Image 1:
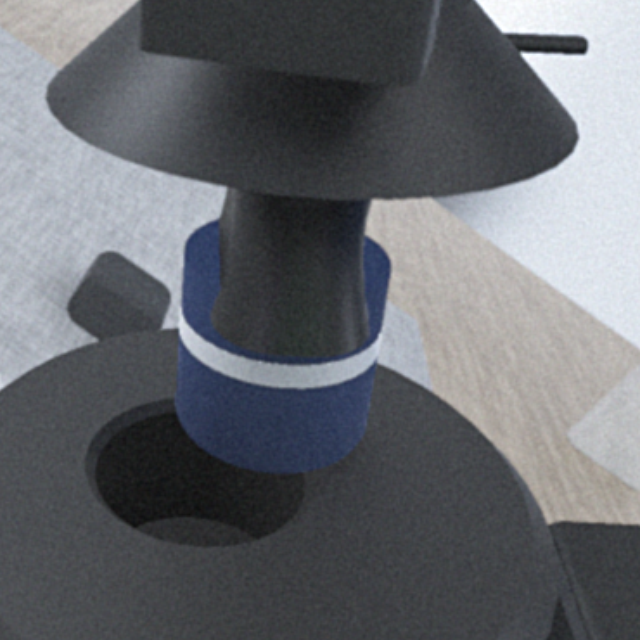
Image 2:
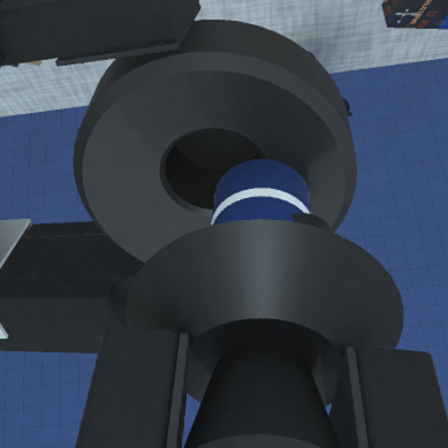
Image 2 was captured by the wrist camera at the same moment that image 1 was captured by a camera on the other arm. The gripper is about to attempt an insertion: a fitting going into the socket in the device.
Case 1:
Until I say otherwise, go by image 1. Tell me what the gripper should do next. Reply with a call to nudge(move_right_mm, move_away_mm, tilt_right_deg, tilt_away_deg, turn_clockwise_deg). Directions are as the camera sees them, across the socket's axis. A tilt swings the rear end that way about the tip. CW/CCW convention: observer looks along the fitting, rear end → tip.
nudge(-6.2, -8.8, 0, 0, 0)
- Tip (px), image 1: (269, 415)
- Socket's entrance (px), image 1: (200, 464)
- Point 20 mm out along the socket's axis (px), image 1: (213, 275)
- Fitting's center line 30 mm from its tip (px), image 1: (300, 132)
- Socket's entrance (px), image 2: (214, 174)
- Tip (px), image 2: (261, 195)
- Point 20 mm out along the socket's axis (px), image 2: (207, 243)
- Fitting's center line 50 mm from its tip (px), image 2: (262, 418)
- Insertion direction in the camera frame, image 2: [0.07, -0.58, 0.81]
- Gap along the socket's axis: 0.2 mm
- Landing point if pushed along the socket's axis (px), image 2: (261, 195)
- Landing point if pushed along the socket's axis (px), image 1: (269, 416)
